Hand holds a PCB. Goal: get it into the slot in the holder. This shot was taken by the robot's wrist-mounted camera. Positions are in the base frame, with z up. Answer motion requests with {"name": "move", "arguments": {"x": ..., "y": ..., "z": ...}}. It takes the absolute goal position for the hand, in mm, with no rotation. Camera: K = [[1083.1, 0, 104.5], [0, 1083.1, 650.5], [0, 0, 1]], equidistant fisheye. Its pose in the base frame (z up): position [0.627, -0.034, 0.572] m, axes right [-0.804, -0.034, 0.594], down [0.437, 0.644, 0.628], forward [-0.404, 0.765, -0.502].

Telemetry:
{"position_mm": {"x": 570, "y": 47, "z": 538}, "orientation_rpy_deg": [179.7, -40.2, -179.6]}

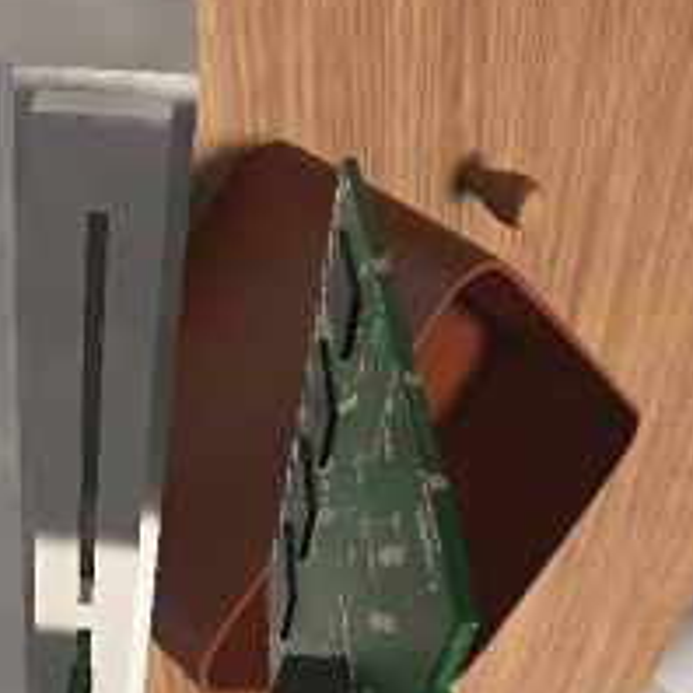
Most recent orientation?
[179.7, -40.2, -179.6]
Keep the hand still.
{"name": "move", "arguments": {"x": 570, "y": 47, "z": 538}}
